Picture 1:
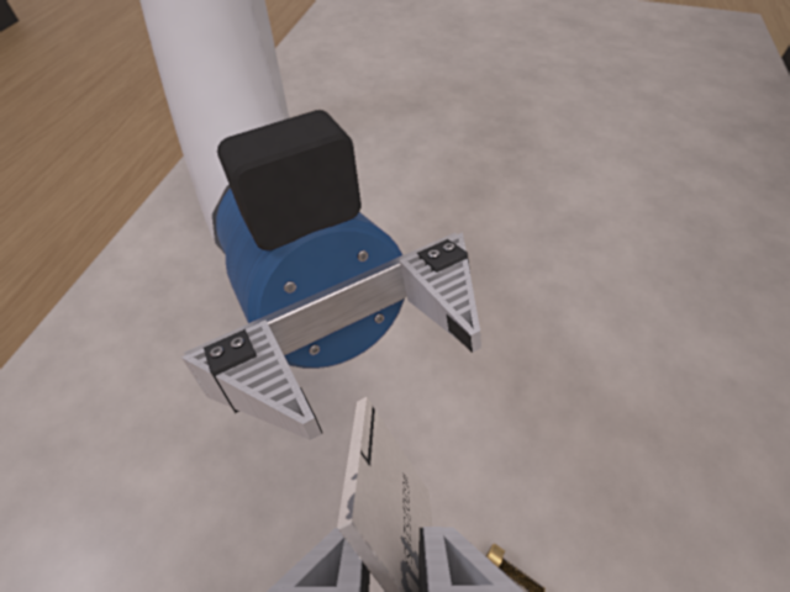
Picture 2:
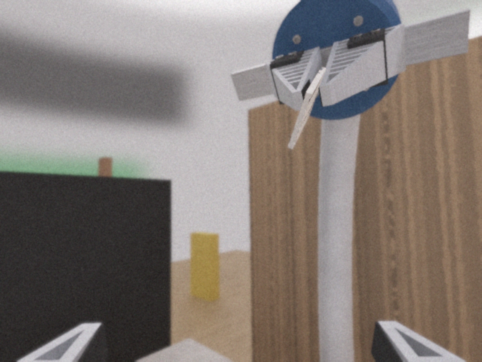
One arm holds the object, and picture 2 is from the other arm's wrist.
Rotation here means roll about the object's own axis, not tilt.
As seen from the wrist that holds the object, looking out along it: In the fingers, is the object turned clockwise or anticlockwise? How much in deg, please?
Anticlockwise, 30 degrees
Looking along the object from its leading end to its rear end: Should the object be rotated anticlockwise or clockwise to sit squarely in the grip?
Anticlockwise
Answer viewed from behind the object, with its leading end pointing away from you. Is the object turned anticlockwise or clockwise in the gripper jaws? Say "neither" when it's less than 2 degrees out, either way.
Anticlockwise
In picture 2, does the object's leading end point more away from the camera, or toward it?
Toward
